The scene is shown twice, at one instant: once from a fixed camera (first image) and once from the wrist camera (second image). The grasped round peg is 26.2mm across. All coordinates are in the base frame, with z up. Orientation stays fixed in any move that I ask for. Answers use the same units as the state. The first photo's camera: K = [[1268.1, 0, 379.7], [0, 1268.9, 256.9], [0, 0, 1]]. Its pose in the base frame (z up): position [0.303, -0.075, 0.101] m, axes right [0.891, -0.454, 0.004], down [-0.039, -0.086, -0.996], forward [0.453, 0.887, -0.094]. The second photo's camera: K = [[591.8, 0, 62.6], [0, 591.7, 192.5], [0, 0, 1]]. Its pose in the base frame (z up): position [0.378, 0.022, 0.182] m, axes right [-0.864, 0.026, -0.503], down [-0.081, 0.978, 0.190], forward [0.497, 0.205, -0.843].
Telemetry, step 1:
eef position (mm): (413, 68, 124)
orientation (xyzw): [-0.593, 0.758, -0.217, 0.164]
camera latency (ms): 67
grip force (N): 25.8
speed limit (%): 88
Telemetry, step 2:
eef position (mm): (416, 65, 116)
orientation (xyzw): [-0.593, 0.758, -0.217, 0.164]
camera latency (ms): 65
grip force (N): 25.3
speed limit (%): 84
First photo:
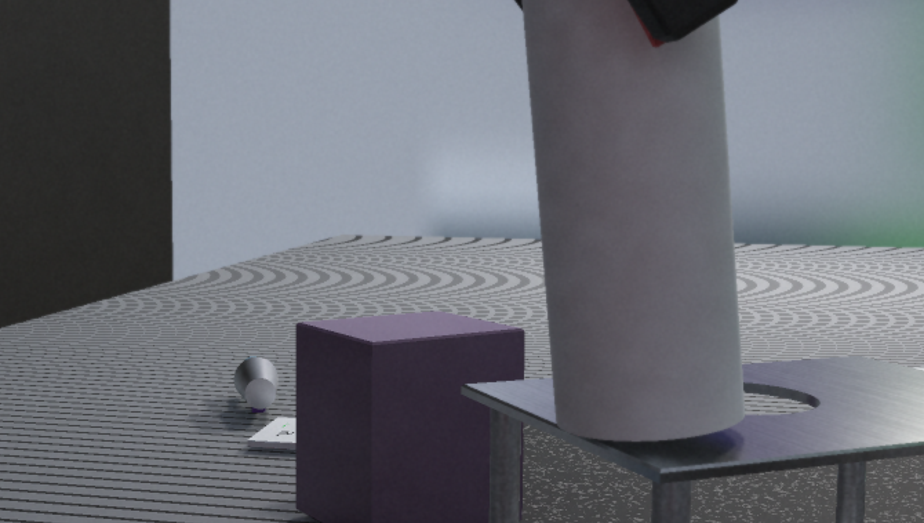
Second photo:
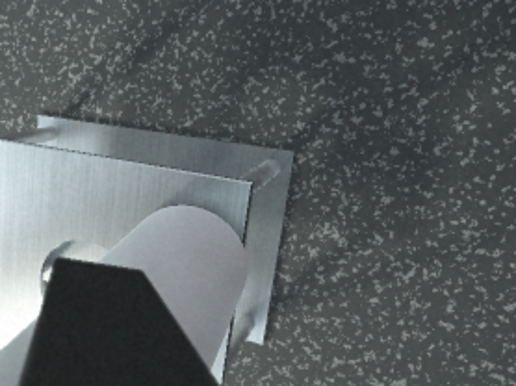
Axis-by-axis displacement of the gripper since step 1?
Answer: (3, -3, -8)
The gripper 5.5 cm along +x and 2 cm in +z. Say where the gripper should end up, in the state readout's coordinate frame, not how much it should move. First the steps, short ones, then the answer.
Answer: Now at (416, 65, 116)
Move by (55, 0, 20)
x: 416 + 55 = 471
y: 65 + 0 = 65
z: 116 + 20 = 136
Final answer: (471, 65, 136)
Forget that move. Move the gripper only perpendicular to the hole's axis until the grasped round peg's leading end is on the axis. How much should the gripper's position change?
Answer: (26, 12, 0)
